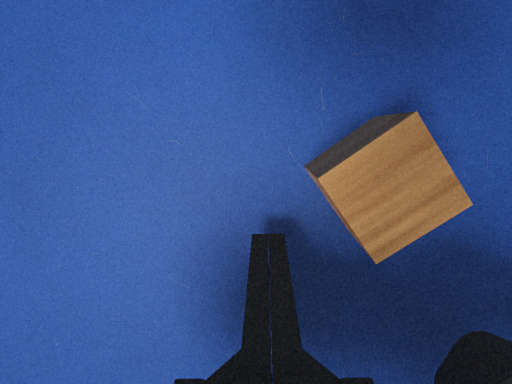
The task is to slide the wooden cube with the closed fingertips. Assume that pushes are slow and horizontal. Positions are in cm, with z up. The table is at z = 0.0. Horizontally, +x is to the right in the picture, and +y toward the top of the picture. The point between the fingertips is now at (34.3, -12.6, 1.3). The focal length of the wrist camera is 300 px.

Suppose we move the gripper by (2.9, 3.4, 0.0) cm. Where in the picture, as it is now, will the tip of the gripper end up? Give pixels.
(350, 154)

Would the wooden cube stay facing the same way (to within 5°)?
No.

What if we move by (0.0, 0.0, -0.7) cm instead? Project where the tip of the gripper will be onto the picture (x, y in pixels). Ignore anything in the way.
(268, 235)

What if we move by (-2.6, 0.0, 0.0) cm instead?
(202, 241)

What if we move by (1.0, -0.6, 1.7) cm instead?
(298, 278)

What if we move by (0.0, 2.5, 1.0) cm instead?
(269, 183)

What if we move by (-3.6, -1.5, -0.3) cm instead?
(179, 273)
